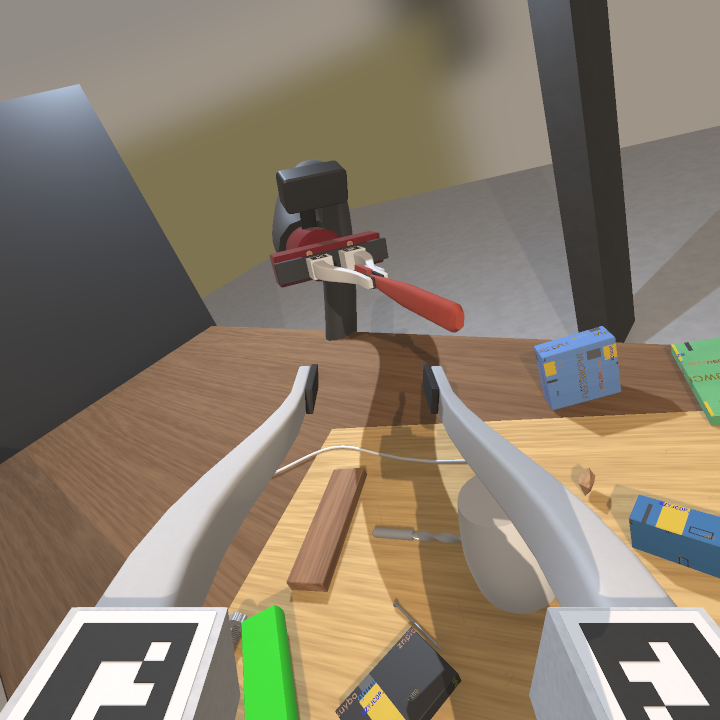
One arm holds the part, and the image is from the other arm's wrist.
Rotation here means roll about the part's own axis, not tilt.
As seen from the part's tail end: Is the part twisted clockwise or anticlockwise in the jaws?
anticlockwise
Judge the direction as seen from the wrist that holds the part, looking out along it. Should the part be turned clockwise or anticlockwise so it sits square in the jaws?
clockwise
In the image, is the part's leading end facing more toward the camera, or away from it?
toward
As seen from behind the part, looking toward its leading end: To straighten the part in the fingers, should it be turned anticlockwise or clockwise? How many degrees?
clockwise, 9 deg
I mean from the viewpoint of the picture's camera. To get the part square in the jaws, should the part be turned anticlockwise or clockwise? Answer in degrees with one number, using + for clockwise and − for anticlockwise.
-9
